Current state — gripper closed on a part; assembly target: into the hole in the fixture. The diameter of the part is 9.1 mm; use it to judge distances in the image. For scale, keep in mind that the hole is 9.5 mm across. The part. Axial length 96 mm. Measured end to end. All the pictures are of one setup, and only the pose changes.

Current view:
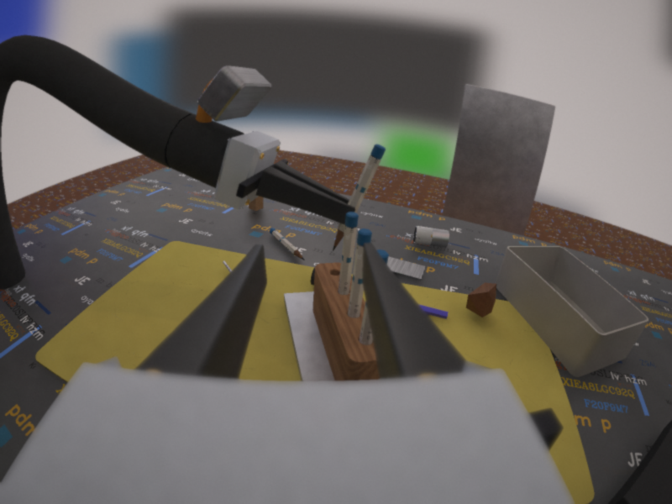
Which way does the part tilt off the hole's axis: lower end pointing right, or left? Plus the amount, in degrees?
17° left

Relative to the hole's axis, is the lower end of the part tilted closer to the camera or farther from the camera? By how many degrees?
2° farther

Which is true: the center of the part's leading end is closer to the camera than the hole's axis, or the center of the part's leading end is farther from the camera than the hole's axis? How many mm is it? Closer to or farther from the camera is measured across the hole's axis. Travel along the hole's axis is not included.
2.5 mm closer

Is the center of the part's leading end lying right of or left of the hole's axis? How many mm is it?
3.5 mm left
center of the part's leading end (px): (333, 250)
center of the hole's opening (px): (335, 272)
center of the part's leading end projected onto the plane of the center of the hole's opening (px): (331, 273)

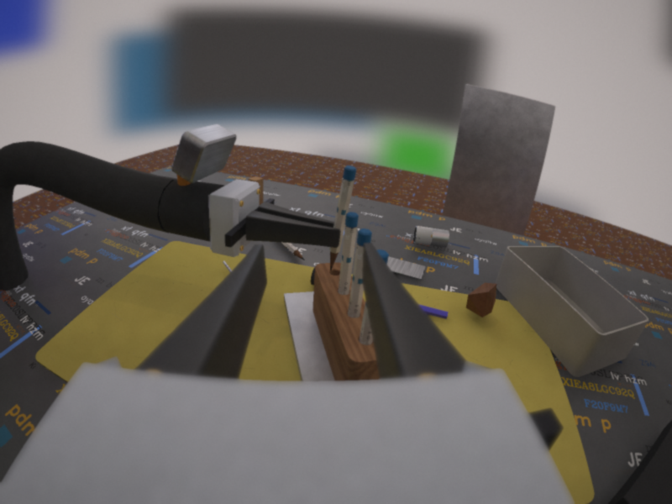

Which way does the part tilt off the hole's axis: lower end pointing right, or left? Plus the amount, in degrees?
5° left

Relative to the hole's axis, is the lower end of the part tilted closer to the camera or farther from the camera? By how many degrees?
6° farther

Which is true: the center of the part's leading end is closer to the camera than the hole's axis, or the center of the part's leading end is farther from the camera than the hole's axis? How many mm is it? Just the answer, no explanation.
0.3 mm closer

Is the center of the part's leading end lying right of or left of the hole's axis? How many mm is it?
4.0 mm left
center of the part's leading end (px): (330, 270)
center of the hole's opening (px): (335, 272)
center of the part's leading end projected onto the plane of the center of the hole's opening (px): (330, 271)

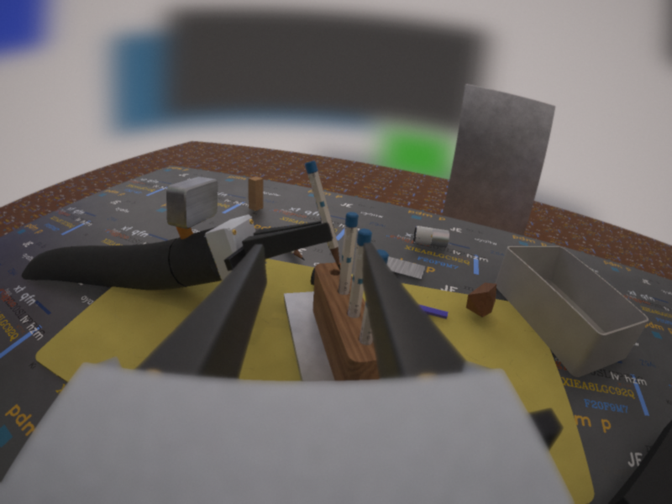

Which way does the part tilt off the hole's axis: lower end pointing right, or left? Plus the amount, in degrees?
20° right

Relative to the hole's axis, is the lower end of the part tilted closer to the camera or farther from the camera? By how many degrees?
10° closer

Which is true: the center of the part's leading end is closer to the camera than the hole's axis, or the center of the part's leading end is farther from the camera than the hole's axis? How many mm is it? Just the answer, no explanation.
1.8 mm closer

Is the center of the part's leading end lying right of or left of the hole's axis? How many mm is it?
4.1 mm right
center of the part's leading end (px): (340, 270)
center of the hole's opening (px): (335, 272)
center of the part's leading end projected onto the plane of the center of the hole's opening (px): (339, 273)

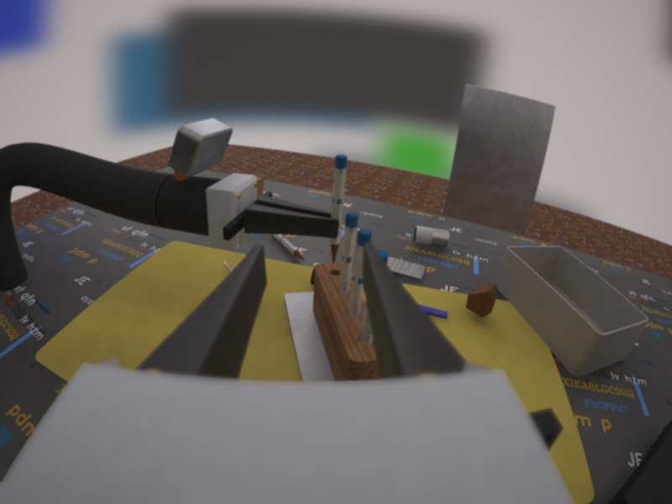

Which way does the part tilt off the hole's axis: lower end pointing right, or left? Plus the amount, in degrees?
1° right

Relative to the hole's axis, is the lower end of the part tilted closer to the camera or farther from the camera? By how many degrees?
4° farther

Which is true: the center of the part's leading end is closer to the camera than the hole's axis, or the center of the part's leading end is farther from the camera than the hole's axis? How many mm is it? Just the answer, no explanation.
0.7 mm farther

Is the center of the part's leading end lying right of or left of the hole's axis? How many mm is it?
2.1 mm left
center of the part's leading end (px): (333, 263)
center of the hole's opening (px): (335, 272)
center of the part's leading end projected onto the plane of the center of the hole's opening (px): (332, 271)

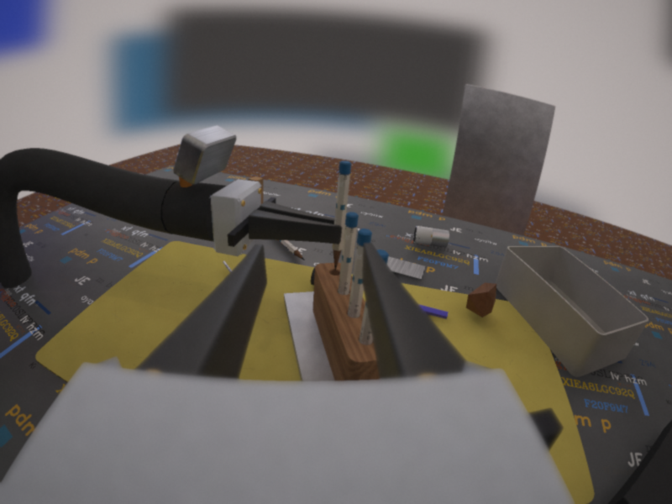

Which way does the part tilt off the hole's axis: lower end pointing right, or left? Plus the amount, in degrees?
0°

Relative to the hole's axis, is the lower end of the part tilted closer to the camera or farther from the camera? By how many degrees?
0°

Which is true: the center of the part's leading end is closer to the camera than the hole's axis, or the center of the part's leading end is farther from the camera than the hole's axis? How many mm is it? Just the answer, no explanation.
0.0 mm

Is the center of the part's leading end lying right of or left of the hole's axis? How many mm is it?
0.0 mm
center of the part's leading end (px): (335, 270)
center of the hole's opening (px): (335, 272)
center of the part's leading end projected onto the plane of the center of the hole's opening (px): (335, 272)

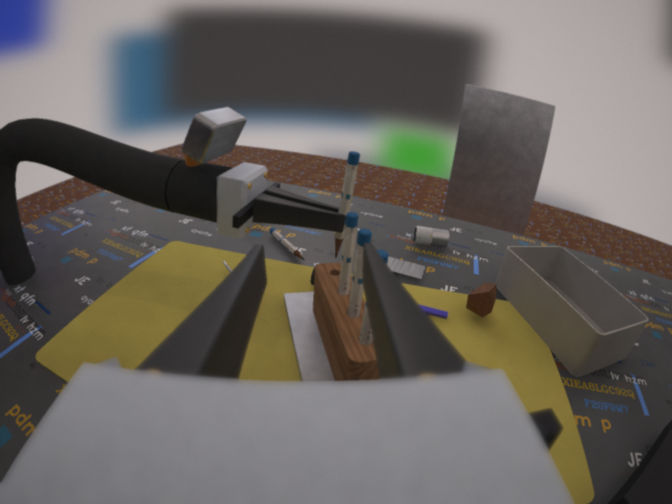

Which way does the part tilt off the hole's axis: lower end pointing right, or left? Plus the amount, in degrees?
4° left

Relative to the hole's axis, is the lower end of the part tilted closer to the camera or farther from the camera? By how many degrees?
1° farther

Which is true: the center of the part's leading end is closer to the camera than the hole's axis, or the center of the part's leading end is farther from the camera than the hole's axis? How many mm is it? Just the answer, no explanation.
8.4 mm farther

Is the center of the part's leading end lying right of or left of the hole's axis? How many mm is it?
0.7 mm left
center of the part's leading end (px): (335, 258)
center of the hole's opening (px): (335, 272)
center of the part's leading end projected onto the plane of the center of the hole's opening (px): (334, 267)
